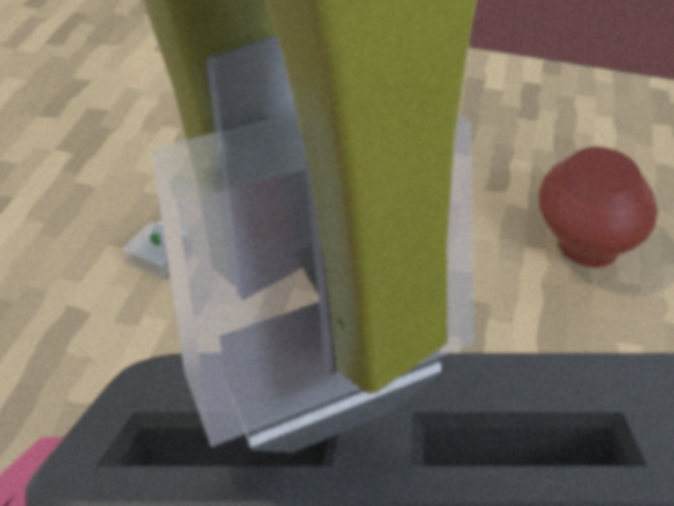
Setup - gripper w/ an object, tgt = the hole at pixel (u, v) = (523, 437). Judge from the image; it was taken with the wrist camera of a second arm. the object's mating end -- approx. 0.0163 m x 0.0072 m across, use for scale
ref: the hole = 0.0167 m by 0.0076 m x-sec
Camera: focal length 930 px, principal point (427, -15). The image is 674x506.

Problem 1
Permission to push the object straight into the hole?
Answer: No. Tilt the object's tail end 20.6 deg away from the viewer, pivoting on its tip. Turn it 26.9 deg clockwise, as seen from its tail end. Move the object 16 mm to the right and 1 mm toward the viewer. Then slide it straight in.

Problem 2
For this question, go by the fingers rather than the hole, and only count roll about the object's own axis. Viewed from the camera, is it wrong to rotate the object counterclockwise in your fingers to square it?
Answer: No

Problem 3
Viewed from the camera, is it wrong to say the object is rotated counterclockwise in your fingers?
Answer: Yes
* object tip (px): (336, 413)
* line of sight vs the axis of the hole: 64.6 deg
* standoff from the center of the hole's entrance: 2 mm
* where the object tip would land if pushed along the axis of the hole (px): (336, 432)
